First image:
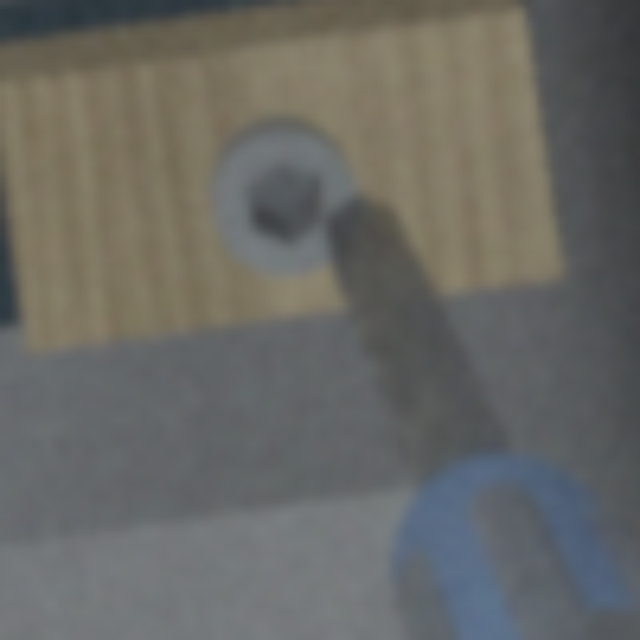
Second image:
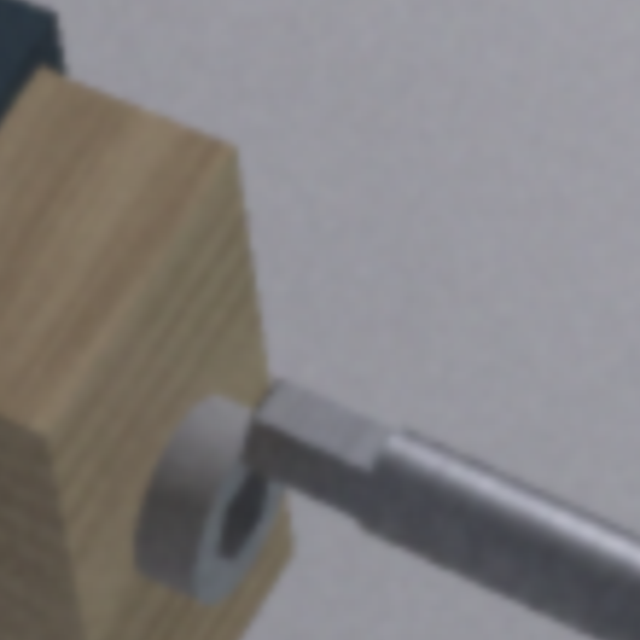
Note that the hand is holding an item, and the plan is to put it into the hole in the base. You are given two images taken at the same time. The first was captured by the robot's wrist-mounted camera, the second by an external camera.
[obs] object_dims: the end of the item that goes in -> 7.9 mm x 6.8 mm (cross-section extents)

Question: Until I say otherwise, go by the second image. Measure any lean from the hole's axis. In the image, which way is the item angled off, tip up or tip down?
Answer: Tip up

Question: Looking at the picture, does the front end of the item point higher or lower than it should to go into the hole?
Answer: higher

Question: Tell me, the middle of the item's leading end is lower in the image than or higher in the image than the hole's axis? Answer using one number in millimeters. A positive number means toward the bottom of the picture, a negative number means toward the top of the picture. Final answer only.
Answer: -6

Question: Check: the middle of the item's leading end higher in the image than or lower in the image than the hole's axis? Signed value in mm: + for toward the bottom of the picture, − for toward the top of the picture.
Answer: -6

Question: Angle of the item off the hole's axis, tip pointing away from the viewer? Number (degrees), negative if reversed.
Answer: 1.1

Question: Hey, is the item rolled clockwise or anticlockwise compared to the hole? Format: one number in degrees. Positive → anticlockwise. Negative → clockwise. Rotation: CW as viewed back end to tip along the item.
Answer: -3.2

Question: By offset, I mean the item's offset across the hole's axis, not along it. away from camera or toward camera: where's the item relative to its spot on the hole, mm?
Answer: toward camera, 4 mm

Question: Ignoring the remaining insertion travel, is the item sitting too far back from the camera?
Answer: No.
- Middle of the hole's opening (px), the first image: (285, 203)
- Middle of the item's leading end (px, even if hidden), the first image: (362, 232)
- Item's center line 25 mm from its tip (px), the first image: (397, 314)
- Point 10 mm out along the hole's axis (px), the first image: (296, 237)
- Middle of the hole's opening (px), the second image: (244, 513)
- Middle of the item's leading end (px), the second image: (264, 423)
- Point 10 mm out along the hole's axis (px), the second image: (366, 565)
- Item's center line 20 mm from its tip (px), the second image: (508, 536)
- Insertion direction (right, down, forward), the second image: [-0.88, -0.33, 0.33]
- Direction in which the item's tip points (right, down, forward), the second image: [-0.86, -0.36, 0.35]
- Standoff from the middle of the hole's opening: 0 mm
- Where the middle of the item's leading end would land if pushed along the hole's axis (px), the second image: (261, 421)
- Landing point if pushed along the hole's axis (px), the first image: (361, 231)
